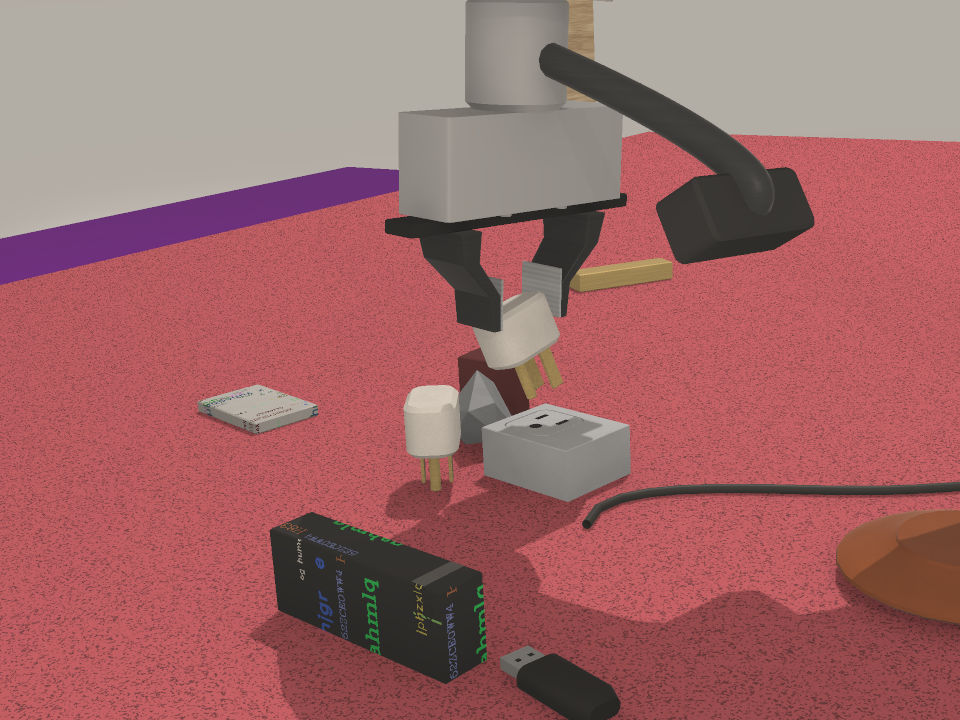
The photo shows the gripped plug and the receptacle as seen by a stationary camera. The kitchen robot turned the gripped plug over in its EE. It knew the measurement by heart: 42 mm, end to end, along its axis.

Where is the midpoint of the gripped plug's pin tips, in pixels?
(541, 391)
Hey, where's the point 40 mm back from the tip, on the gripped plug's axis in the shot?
(508, 311)
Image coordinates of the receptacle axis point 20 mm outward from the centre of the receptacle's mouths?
(542, 380)
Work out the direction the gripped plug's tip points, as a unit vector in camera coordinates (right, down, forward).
[0.37, 0.90, 0.23]
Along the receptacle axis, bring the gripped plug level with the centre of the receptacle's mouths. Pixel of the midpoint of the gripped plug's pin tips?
(542, 425)
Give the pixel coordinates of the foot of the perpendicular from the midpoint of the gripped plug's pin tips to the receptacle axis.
(542, 389)
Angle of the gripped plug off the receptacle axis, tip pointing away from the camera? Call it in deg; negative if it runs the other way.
-1
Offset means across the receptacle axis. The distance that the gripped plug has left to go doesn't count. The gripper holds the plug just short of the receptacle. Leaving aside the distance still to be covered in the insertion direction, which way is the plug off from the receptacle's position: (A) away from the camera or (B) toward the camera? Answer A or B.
B
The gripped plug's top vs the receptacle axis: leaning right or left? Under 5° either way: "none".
left
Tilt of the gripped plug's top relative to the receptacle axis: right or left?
left
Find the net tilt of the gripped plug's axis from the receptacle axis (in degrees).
19°
